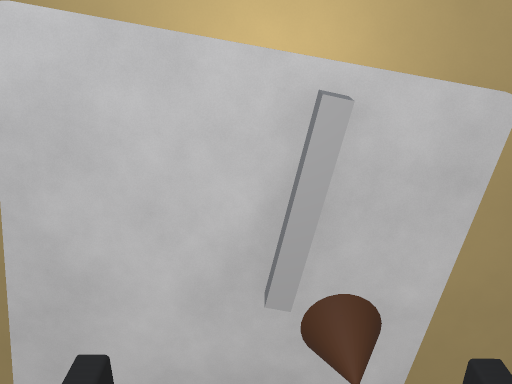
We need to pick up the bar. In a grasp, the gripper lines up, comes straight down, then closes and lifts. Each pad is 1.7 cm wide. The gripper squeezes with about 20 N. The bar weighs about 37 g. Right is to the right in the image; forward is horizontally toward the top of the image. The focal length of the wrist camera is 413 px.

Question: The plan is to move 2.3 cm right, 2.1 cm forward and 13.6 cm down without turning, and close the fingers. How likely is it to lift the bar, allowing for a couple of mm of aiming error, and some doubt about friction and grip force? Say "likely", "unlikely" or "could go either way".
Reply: likely
